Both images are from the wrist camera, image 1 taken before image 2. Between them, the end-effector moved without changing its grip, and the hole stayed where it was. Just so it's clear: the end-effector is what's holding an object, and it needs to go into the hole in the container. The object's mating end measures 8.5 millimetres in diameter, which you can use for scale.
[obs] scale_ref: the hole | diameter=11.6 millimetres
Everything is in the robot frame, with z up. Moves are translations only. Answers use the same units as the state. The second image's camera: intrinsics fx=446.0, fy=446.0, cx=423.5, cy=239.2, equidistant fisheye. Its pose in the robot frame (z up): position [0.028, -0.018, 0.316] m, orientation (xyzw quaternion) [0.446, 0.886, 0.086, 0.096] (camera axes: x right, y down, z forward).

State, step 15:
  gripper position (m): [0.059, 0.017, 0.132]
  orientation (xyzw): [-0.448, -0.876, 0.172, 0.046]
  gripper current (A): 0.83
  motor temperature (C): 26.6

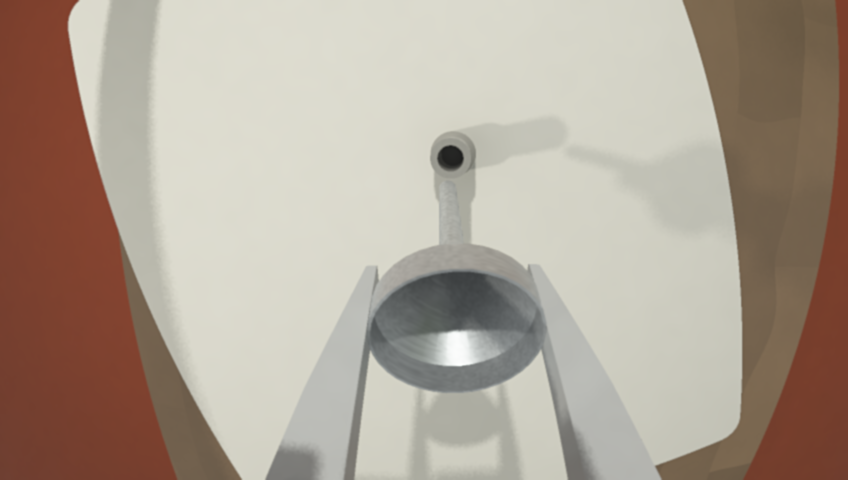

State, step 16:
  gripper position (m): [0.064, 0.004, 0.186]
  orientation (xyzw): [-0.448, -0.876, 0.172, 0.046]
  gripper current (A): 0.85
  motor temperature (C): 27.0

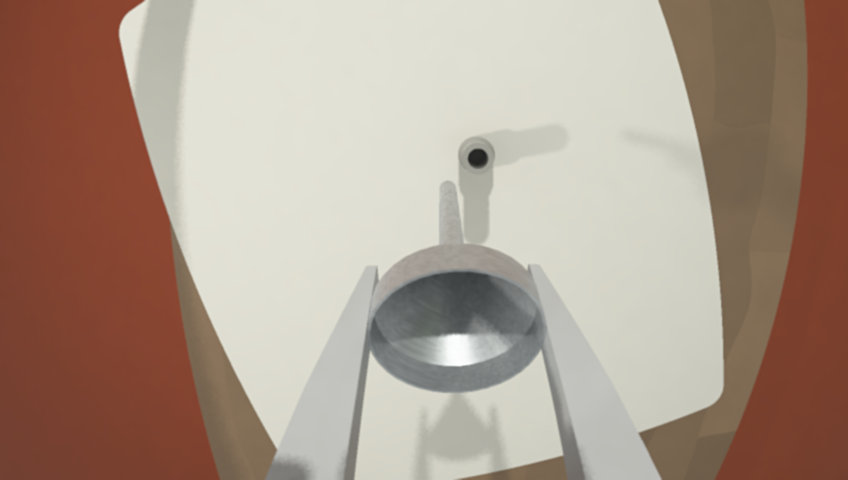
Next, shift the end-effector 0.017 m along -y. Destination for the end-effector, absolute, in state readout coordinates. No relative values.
[0.064, -0.013, 0.186]
